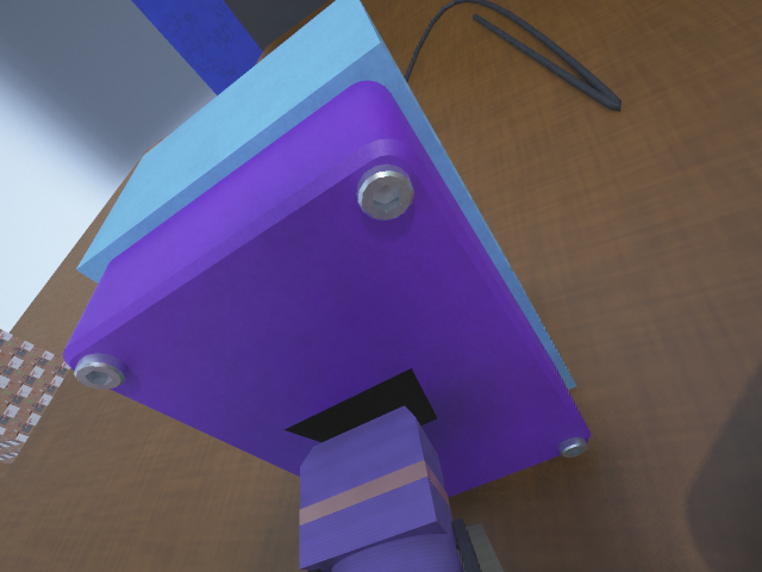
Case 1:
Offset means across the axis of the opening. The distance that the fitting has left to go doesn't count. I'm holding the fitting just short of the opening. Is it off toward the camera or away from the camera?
It's off away from the camera.

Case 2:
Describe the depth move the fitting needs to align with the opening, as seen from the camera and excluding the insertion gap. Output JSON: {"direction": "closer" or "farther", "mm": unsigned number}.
{"direction": "closer", "mm": 2.6}

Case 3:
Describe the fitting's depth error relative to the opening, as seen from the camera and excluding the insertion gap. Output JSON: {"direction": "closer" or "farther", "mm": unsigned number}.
{"direction": "farther", "mm": 2.6}
